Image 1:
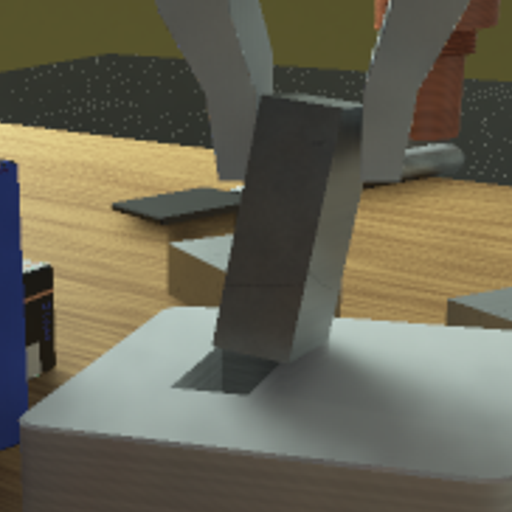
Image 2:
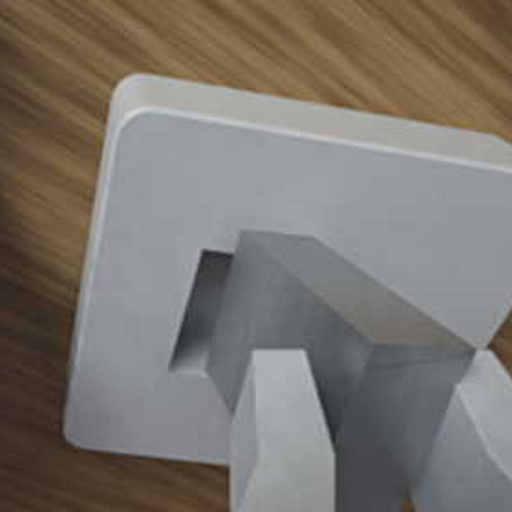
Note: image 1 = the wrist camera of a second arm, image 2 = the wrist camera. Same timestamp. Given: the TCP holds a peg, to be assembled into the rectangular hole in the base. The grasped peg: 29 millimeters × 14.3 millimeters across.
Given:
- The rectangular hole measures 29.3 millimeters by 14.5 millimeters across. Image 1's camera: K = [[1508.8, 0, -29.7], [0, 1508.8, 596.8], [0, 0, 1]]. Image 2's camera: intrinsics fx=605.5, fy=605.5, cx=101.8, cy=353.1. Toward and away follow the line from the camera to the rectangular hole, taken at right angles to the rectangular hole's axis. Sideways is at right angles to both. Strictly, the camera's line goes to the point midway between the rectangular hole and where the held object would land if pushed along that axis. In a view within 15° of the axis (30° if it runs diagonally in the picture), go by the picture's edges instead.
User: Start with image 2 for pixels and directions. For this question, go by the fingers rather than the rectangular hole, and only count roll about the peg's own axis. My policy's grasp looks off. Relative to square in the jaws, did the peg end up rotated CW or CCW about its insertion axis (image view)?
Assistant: CW
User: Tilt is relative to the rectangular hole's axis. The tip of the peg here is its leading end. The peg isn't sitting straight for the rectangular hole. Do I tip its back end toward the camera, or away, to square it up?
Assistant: Away
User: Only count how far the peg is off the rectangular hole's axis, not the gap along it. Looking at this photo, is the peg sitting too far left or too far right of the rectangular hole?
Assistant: It's sitting too far right.
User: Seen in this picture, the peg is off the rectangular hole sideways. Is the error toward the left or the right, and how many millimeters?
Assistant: Toward the right, 7.6 mm
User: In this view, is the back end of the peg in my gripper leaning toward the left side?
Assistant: No
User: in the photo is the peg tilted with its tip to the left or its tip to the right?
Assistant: left
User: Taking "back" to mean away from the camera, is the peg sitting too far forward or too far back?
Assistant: too far forward
